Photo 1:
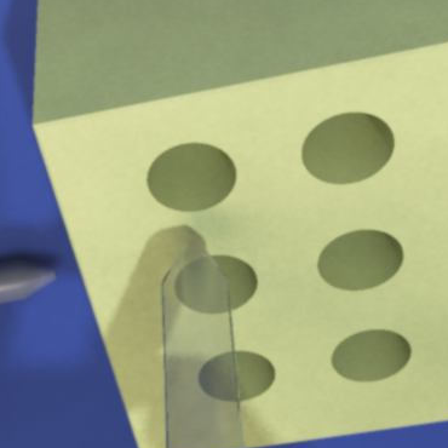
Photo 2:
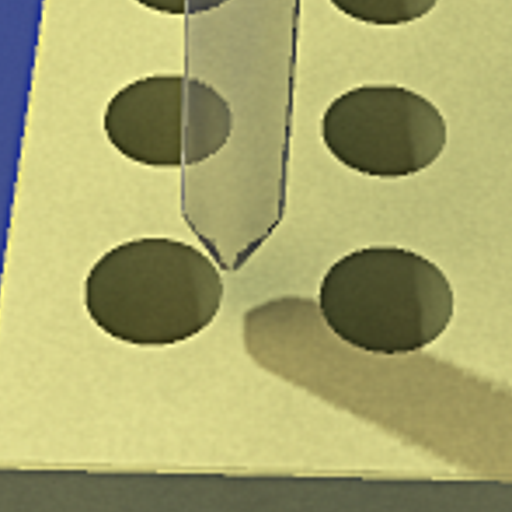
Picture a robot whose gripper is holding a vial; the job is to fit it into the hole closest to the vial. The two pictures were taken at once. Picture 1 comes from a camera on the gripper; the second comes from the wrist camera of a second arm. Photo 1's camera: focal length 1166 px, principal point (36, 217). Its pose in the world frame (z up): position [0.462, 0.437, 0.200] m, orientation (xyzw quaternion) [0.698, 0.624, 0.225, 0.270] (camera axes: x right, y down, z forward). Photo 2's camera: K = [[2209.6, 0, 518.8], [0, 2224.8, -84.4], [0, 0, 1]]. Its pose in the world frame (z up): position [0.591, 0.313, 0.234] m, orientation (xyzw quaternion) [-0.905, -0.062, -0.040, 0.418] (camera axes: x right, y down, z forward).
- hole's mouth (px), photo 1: (191, 178)
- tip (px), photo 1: (192, 245)
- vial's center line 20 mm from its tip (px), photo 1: (199, 352)
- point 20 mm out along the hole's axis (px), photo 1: (203, 277)
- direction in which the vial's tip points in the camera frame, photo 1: [0.06, -0.66, 0.75]
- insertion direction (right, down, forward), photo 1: [0.02, -0.66, 0.75]
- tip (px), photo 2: (230, 261)
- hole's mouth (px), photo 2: (153, 290)
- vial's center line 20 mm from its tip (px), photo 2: (237, 111)
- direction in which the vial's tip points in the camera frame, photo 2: [-0.12, 0.73, 0.67]
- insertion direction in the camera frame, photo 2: [-0.12, 0.75, 0.65]
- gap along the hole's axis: 6 mm
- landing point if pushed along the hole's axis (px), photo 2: (227, 306)
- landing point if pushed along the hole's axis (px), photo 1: (189, 215)

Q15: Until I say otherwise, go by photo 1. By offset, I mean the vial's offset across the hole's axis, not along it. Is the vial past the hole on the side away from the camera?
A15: Yes

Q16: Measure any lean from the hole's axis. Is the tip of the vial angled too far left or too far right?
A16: Too far right

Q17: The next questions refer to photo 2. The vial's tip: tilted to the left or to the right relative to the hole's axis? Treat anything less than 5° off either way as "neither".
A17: neither
